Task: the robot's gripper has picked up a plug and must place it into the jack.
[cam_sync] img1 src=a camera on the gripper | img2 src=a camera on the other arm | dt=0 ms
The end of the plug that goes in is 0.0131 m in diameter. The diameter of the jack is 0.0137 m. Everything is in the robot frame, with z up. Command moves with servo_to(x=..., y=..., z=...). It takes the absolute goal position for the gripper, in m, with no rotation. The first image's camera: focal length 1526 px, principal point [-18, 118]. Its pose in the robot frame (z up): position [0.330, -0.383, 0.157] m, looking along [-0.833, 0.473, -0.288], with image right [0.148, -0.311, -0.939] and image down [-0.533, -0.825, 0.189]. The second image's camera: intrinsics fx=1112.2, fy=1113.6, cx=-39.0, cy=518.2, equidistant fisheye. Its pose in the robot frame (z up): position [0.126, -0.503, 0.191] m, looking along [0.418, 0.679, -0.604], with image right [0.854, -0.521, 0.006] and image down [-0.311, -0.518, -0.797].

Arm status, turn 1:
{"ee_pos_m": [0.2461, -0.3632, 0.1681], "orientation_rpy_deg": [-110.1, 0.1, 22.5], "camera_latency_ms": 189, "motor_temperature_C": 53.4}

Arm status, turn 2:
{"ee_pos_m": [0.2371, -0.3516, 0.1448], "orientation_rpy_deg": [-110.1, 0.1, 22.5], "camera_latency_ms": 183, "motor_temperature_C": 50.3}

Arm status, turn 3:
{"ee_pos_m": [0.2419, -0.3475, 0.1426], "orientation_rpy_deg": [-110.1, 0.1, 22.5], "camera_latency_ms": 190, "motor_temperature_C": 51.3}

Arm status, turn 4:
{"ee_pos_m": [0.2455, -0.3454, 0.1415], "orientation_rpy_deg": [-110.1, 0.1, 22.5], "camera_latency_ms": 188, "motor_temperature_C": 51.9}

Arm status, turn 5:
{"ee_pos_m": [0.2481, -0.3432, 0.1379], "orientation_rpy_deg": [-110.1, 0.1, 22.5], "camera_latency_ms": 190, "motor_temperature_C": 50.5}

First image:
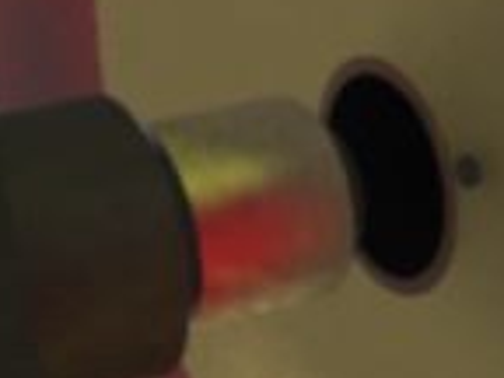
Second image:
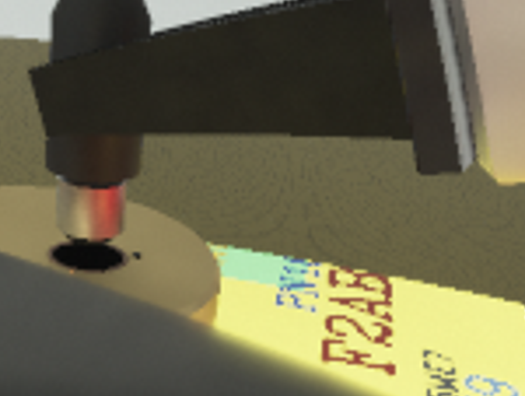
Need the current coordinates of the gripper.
[0.2481, -0.3432, 0.1379]
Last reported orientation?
[-110.1, 0.1, 22.5]
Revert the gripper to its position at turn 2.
servo_to(x=0.2371, y=-0.3516, z=0.1448)
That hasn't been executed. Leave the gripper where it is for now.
servo_to(x=0.2481, y=-0.3432, z=0.1379)
